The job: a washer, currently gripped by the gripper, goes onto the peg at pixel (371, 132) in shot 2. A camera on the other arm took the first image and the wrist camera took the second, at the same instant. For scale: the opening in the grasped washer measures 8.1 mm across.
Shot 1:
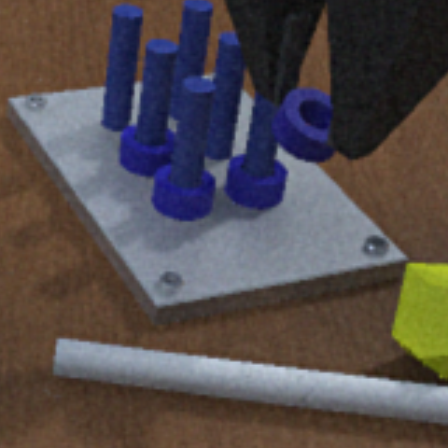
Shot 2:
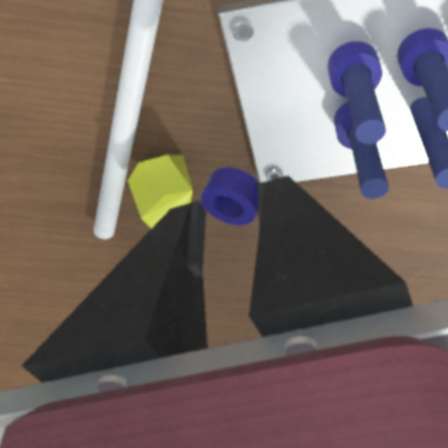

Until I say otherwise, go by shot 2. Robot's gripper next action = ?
Swing the washer's back end 20° to the right and 5° toward the viewer, pivoting on its leading end. Move the washer 33.7 mm to the right and 7.2 mm toward the viewer. Then push it straight on.
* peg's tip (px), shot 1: [199, 84]
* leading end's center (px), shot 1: [303, 136]
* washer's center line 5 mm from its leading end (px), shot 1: [313, 120]
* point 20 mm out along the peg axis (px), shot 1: [210, 1]
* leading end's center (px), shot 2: [237, 186]
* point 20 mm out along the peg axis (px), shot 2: [386, 189]
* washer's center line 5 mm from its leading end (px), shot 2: [230, 201]
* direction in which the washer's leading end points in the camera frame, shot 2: [0.34, -0.74, 0.58]
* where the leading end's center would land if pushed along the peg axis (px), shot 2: [237, 171]
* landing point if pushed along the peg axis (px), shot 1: [299, 159]
